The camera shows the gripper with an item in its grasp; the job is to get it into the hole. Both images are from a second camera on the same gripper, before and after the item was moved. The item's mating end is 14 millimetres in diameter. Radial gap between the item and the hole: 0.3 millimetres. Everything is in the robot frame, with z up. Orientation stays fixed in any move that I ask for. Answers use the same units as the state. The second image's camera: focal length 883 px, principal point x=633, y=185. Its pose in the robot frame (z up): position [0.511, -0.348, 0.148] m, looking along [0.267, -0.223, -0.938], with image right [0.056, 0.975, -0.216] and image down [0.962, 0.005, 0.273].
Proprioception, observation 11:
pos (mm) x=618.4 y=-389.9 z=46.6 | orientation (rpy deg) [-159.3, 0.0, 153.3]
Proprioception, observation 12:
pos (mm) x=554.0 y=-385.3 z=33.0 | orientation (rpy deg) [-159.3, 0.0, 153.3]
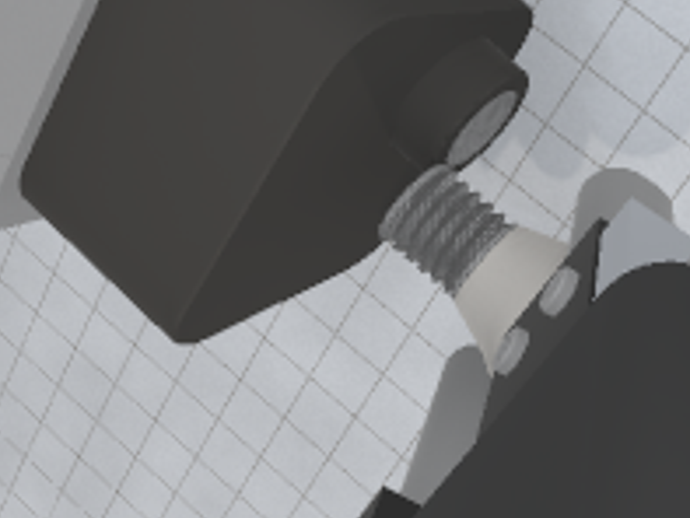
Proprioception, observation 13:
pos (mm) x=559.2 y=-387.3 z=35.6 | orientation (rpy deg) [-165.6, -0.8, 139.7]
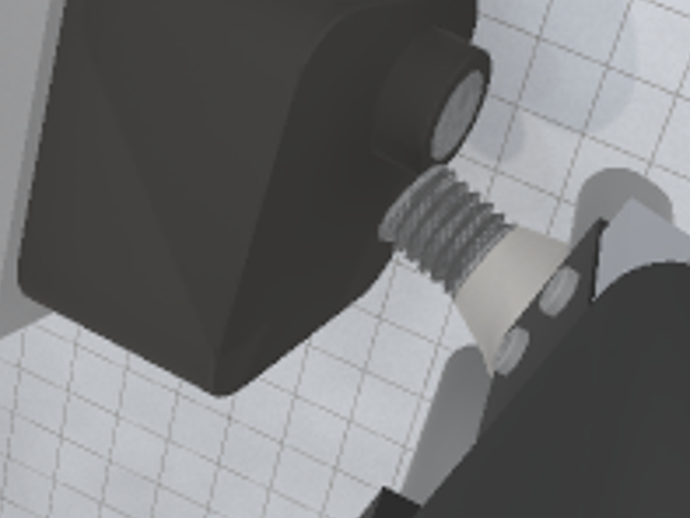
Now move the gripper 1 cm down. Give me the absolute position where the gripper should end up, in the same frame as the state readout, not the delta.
x=559.2 y=-387.3 z=25.6

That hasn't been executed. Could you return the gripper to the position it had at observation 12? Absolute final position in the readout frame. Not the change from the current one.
x=554.0 y=-385.3 z=33.0
